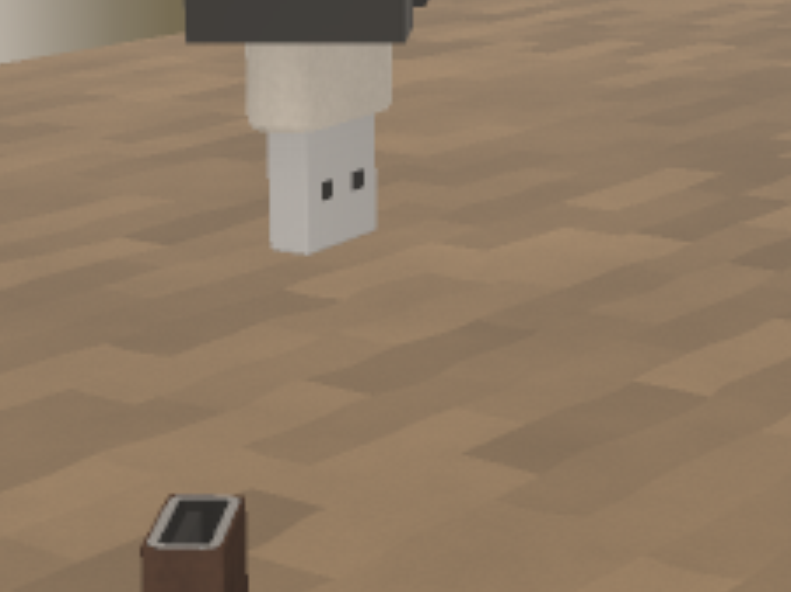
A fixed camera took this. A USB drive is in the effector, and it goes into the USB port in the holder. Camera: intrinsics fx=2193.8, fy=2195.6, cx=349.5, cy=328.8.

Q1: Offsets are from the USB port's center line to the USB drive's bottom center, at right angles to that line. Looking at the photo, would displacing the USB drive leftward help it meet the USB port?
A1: Yes
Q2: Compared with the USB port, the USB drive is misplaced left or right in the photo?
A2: Right
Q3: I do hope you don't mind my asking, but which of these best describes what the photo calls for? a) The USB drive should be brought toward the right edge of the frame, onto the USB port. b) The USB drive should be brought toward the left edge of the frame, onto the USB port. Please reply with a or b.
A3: b
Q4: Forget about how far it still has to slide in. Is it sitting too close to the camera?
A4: No
